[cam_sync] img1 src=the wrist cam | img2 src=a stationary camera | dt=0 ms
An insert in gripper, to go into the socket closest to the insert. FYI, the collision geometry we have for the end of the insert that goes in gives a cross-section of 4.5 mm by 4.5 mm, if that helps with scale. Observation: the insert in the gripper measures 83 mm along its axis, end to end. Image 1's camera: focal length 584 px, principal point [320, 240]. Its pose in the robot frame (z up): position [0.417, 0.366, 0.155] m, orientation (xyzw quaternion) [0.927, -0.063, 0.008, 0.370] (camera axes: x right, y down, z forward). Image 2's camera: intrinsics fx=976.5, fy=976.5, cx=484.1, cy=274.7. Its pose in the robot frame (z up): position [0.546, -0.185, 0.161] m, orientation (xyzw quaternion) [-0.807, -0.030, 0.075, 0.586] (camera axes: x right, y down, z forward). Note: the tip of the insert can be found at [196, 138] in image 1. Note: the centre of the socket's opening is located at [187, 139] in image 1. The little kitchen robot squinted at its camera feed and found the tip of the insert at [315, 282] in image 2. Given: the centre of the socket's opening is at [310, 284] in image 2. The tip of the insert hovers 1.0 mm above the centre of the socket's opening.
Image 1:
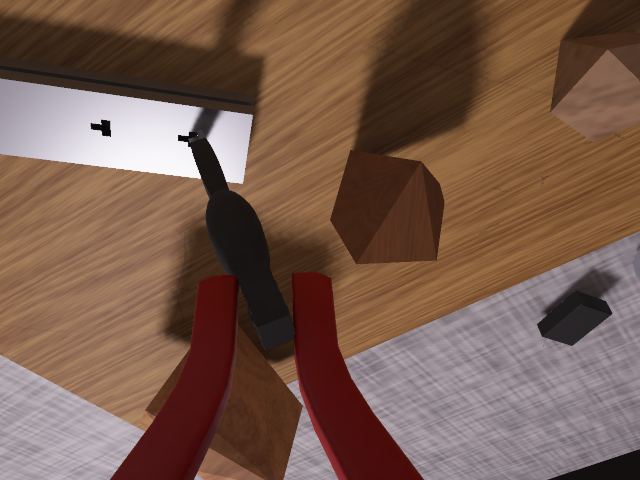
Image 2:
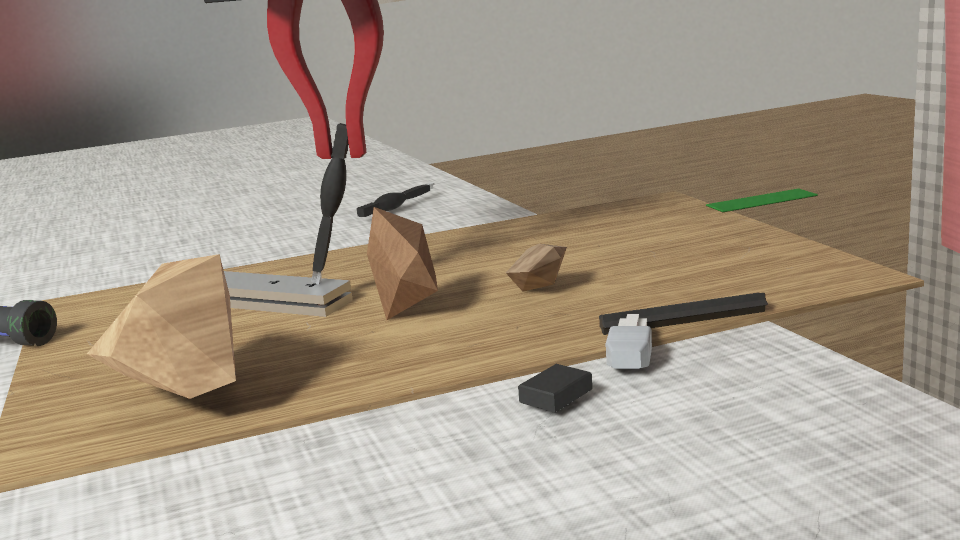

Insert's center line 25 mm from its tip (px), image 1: [213, 179]
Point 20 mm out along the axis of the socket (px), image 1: [179, 182]
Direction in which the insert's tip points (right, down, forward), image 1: [-0.33, -0.55, 0.77]
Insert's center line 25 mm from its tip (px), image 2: [324, 236]
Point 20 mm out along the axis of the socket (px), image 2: [304, 247]
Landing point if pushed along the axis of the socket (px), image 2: [315, 284]
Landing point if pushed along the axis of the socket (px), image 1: [196, 136]
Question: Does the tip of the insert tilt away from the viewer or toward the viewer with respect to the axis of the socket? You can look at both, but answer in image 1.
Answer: Away
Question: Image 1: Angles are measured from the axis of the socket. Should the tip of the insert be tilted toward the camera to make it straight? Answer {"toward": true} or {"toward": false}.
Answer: {"toward": true}
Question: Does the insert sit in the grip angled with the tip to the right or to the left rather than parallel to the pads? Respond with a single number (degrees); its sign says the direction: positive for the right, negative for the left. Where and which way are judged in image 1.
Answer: -15.8
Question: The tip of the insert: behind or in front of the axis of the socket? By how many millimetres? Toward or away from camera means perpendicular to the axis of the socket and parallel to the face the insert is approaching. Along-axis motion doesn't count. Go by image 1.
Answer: 1.6 mm in front
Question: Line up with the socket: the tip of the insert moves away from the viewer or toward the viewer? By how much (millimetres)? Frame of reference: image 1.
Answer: 1.6 mm away
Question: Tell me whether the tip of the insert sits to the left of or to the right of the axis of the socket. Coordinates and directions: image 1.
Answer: Right
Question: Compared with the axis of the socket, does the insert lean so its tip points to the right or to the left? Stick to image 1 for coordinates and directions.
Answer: Left
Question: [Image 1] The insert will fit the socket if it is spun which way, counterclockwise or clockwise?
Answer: clockwise
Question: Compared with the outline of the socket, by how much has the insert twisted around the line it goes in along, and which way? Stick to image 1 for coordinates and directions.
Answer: Anticlockwise, 21.0°.
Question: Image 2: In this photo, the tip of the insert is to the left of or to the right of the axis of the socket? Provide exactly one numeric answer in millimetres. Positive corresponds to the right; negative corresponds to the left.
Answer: +2.8
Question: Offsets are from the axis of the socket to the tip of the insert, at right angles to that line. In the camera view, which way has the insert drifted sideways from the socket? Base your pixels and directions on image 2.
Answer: To the right
